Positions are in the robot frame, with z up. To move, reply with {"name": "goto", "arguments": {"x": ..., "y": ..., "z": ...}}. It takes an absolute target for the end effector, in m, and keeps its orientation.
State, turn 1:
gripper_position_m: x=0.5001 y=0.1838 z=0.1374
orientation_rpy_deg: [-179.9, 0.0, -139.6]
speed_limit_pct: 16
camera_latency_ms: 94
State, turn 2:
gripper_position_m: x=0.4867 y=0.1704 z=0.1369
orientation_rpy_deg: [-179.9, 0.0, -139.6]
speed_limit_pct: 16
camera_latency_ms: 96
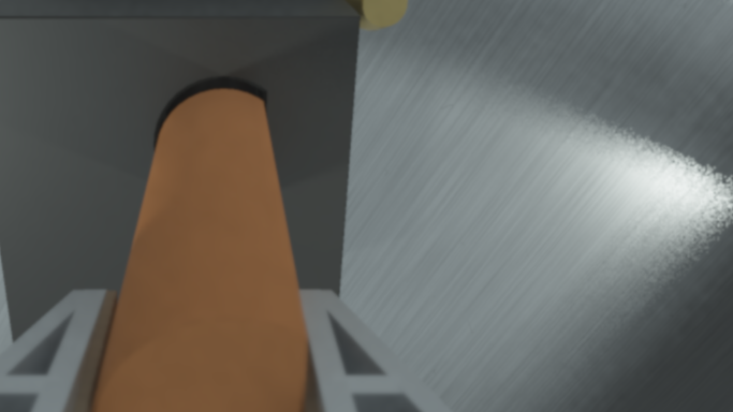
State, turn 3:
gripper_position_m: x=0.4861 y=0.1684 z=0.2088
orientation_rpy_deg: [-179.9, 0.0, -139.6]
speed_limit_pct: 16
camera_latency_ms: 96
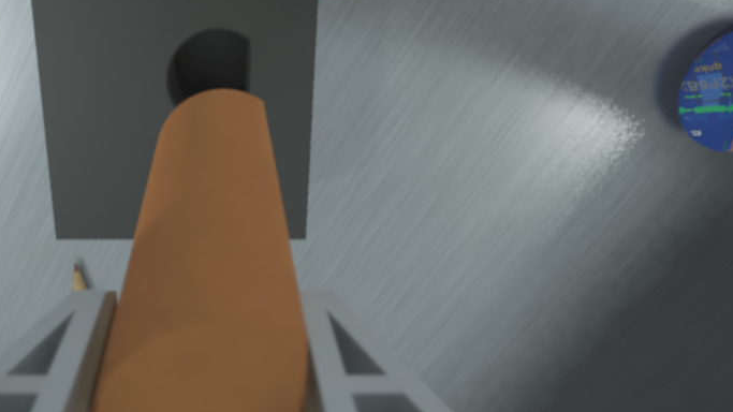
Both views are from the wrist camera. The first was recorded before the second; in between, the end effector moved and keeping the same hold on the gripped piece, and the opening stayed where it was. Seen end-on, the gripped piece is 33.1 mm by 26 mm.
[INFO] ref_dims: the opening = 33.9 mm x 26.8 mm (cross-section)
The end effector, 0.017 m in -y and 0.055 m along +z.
{"name": "goto", "arguments": {"x": 0.4861, "y": 0.1514, "z": 0.2638}}
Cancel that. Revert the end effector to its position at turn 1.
{"name": "goto", "arguments": {"x": 0.5001, "y": 0.1838, "z": 0.1374}}
